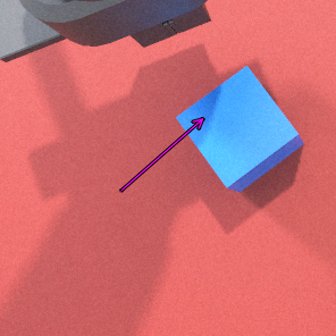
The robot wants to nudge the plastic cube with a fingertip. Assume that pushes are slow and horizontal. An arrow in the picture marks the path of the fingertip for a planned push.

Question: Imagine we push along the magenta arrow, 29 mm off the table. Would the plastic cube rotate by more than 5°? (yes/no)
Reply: yes
